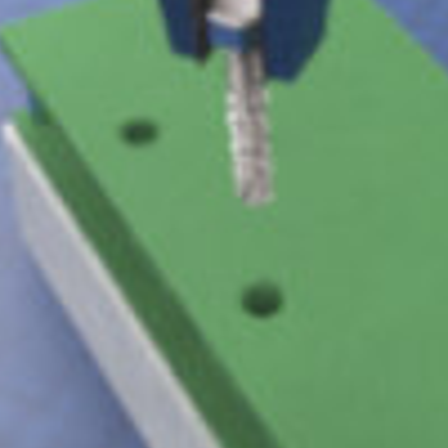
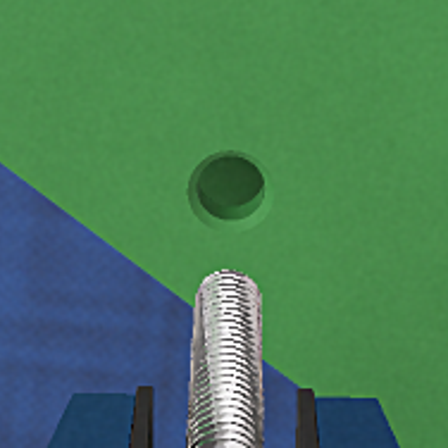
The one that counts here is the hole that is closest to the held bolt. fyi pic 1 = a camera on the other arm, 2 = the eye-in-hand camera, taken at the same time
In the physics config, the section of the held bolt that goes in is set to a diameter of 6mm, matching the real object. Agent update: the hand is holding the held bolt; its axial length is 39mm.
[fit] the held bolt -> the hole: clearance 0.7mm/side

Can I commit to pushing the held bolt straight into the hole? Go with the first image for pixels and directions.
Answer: Yes. It's lined up and straight, so push it straight in.

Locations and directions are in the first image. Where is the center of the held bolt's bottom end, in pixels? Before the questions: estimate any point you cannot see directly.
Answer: [255, 194]

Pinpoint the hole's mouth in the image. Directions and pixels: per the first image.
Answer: [262, 298]

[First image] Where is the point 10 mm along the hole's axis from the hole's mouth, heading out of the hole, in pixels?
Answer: [259, 258]

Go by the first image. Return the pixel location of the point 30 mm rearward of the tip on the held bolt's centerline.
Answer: [244, 52]

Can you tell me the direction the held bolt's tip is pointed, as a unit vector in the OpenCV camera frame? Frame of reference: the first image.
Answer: [0.04, 0.77, 0.64]

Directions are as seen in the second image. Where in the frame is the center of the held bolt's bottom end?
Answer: [228, 298]

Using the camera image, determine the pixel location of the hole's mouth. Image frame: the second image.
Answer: [230, 191]

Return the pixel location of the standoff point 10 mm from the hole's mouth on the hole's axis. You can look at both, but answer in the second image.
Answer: [229, 230]

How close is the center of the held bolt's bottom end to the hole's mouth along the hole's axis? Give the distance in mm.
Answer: 24.9 mm

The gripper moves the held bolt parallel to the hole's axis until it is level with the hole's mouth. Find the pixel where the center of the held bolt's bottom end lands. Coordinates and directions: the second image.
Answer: [230, 191]

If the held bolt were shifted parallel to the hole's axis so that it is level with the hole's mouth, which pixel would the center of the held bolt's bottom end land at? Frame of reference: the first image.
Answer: [263, 298]
